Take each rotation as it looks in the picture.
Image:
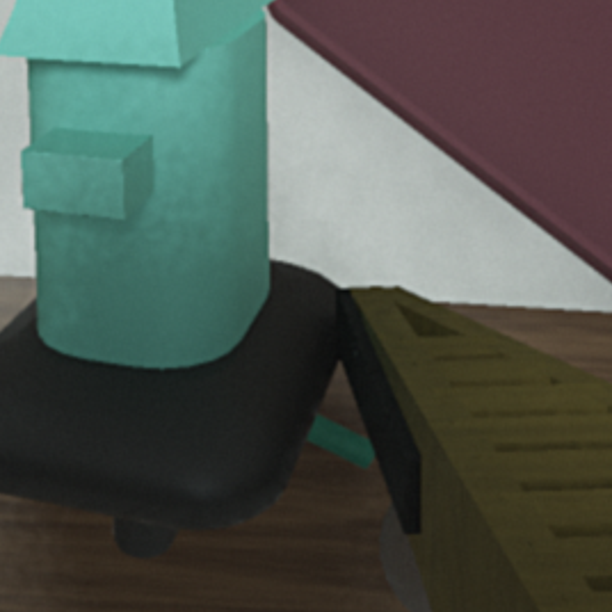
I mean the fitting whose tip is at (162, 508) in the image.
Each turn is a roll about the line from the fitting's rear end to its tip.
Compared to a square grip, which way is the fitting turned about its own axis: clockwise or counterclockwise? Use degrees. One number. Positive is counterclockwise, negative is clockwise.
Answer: -21.0
